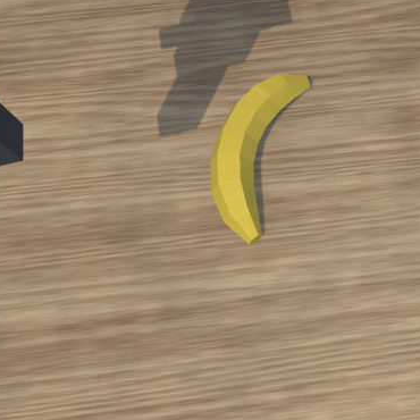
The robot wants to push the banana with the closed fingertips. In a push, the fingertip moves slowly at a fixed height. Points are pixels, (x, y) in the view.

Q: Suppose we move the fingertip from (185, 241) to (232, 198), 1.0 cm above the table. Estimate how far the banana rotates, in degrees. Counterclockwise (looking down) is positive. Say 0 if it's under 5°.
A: 14
